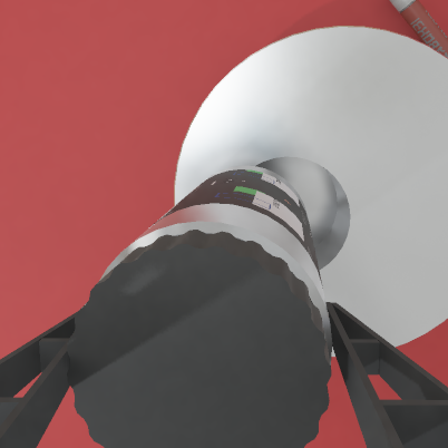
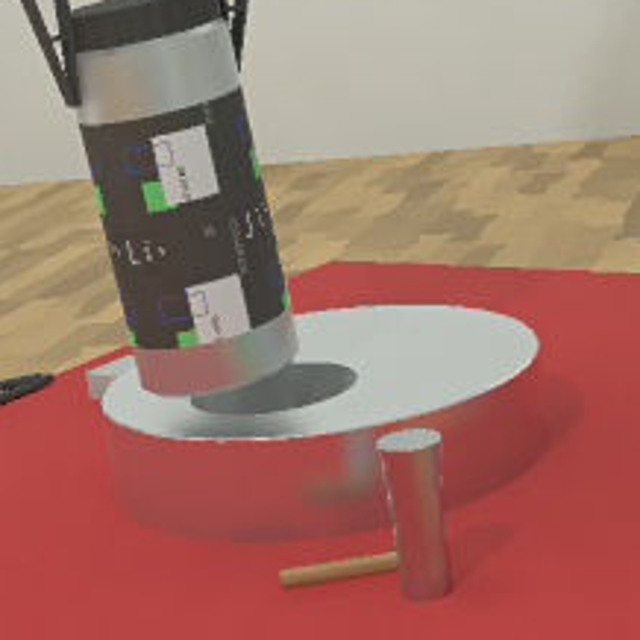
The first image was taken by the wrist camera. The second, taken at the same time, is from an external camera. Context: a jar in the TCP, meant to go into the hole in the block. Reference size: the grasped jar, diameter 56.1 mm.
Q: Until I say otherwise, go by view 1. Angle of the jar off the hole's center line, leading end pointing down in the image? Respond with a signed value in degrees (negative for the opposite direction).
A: 1

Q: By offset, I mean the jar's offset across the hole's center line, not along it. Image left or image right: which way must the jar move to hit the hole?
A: Image right

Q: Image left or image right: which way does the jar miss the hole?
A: Image left

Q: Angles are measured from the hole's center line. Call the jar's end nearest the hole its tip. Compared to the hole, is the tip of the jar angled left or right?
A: Right.

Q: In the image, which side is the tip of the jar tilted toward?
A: Right

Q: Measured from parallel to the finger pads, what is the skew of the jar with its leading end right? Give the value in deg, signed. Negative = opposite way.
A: 5

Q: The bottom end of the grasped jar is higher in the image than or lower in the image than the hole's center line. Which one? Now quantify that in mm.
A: Lower, 0.7 mm
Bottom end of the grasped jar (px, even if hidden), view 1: [245, 226]
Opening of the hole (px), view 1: [287, 219]
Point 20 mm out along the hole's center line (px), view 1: [291, 229]
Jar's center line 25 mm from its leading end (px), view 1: [241, 240]
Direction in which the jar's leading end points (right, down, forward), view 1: [0.10, -0.13, 0.99]
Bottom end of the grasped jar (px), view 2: [221, 369]
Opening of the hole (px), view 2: [274, 387]
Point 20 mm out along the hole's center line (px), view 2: [266, 332]
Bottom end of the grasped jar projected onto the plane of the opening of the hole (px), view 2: [226, 403]
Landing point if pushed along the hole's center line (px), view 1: [245, 220]

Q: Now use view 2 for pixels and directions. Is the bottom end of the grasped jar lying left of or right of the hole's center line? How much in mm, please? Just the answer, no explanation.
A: Left, 17.1 mm

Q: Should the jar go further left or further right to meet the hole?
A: right

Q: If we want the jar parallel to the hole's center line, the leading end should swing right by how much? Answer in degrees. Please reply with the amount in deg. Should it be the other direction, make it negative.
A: -5

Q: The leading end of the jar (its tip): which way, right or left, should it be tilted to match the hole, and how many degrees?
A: Left, 5°
